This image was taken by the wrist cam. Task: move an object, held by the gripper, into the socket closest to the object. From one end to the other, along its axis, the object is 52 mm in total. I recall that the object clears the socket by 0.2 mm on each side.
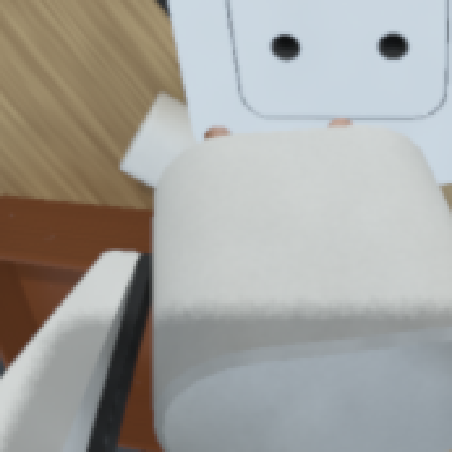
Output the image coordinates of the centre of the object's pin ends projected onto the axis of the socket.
[328, 116]
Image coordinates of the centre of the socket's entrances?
[338, 47]
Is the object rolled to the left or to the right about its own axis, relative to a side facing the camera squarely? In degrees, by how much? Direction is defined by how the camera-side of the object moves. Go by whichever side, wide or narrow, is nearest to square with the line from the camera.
right, 10°
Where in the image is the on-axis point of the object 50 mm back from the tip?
[338, 403]
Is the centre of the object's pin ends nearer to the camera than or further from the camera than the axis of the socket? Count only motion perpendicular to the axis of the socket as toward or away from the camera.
further
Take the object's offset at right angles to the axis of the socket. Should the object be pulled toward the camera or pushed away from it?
pulled
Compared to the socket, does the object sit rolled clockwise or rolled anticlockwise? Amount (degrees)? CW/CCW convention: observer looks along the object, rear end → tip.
clockwise, 6°
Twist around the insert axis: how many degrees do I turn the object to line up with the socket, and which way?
6°, counterclockwise
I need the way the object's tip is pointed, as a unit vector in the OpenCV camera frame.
[-0.15, -0.56, 0.82]
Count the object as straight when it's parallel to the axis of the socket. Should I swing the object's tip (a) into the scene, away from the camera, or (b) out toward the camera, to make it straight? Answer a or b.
b
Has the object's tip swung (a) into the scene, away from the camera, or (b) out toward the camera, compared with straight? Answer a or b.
a
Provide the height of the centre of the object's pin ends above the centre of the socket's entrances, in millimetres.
22 mm
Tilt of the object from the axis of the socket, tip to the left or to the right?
left
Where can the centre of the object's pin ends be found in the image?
[278, 131]
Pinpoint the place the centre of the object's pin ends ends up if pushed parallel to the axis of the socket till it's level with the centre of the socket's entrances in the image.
[296, 61]
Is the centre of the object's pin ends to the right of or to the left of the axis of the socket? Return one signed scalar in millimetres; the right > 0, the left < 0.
-7
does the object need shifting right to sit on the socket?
yes
